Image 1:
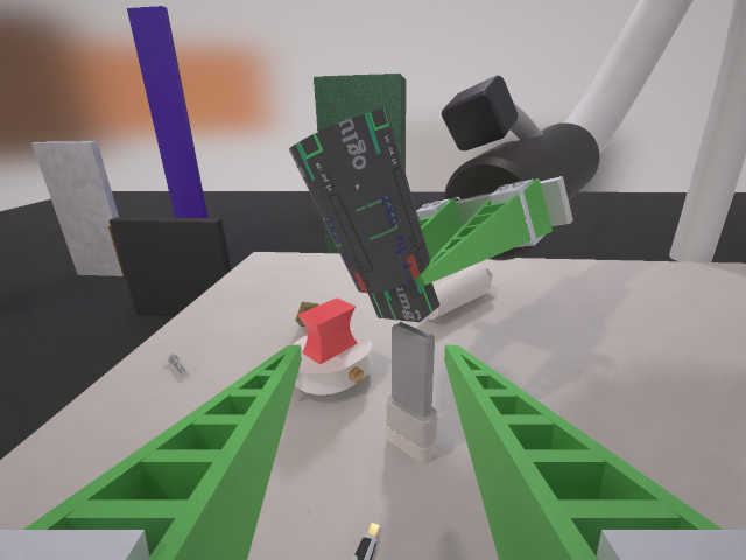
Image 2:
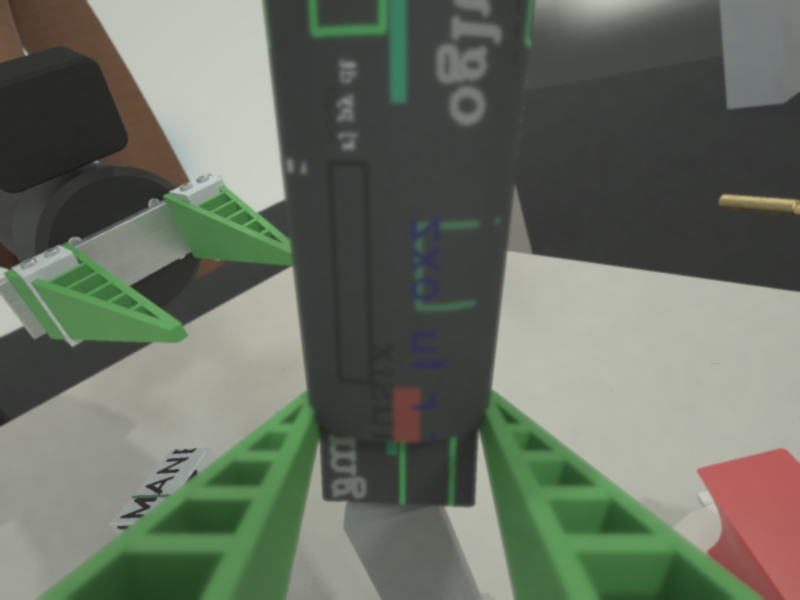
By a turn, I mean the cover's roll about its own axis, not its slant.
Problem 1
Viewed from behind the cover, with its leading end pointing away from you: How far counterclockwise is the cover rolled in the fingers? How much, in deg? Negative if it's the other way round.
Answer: -4

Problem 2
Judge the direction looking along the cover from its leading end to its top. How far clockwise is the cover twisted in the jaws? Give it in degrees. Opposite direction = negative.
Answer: -4

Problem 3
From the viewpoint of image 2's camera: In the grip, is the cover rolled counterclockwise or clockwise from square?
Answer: clockwise

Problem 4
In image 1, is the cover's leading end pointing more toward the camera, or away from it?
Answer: away

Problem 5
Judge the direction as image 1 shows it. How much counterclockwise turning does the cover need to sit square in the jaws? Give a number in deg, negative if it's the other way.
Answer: 4
